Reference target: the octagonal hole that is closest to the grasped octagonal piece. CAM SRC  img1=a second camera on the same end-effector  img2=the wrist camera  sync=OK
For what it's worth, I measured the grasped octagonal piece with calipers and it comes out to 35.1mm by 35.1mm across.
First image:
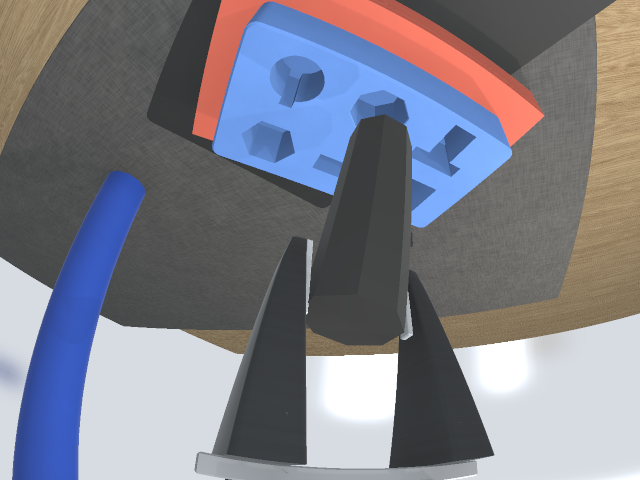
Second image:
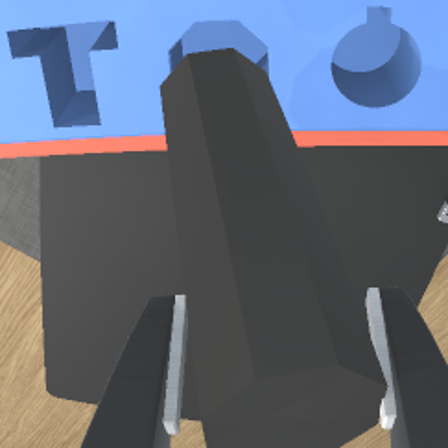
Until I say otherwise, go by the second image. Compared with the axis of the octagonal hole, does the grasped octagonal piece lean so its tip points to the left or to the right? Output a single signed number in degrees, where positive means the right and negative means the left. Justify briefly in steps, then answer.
Tip at (214, 97)
50 mm back along its center line: (238, 190)
If it were straight, that would be at (205, 173)
The difference has a component of 35.9 px to the right
At about 3.77 px/mm, that's 35.9 / 3.77 = 9.5 mm
Its rear end leans asin(9.5 / 50) = 11° that way, so its tip points to the left
=> -11
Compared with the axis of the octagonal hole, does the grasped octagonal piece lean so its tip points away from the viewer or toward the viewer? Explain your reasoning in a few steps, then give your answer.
Tip at (214, 97)
50 mm back along its center line: (238, 190)
If it were straight, that would be at (205, 173)
The difference has a component of 14.2 px away from the viewer
At about 3.21 px/mm, that's 14.2 / 3.21 = 4.4 mm
Its rear end leans asin(4.4 / 50) = 5° that way, so its tip points toward the viewer
=> toward
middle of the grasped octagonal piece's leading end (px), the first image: (381, 141)
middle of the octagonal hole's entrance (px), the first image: (379, 115)
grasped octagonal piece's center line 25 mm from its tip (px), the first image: (377, 164)
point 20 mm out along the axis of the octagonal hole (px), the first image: (379, 134)
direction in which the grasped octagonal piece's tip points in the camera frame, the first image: [0.23, -0.70, 0.68]
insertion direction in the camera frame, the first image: [0.12, -0.83, 0.55]
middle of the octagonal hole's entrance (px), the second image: (220, 68)
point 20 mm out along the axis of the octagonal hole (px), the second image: (217, 88)
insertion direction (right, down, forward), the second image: [0.08, -0.60, 0.80]
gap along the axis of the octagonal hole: 26.9 mm
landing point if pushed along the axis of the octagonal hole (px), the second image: (218, 68)
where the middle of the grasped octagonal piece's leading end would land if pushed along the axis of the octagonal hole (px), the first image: (380, 115)
